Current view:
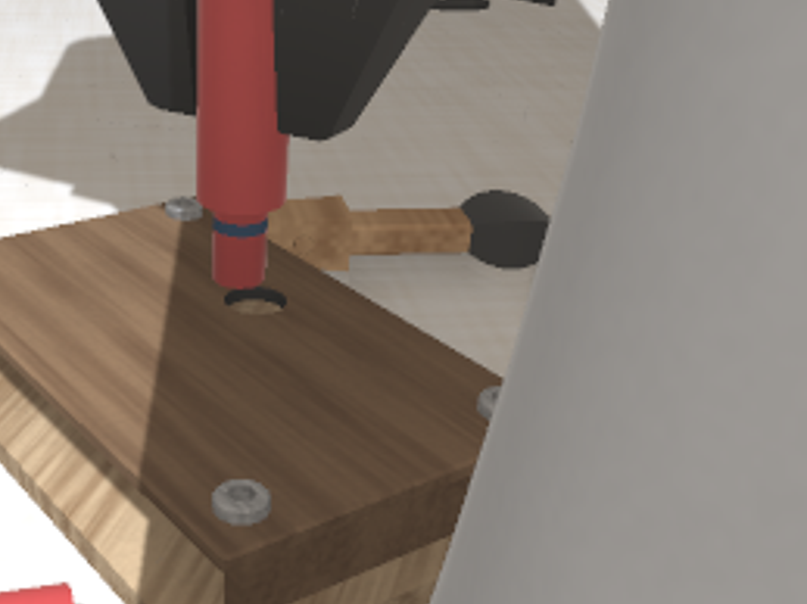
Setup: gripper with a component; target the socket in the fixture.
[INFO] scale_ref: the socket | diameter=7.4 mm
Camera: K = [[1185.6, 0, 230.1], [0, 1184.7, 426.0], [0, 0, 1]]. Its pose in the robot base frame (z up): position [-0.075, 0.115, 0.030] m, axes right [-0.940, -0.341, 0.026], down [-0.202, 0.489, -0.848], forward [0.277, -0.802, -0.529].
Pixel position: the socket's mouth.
(255, 300)

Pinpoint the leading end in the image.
(238, 277)

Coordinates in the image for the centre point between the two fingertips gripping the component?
(248, 120)

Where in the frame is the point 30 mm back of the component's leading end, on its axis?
(246, 41)

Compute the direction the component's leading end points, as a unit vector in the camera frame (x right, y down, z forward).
[-0.03, 0.85, 0.53]

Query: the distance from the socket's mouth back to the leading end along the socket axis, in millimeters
0.1 mm

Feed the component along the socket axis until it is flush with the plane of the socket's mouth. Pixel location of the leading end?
(238, 279)

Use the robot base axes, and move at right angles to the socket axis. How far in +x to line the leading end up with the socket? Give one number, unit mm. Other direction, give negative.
-4.1

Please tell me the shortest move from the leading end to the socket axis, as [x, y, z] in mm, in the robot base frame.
[-4.1, 5.0, 0.0]

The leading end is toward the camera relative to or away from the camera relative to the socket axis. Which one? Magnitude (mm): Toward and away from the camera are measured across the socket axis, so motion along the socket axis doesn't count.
Away, 6.0 mm

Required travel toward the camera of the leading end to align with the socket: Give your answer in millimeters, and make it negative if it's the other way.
6.0

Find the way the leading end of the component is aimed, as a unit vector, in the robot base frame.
[0.00, 0.00, -1.00]
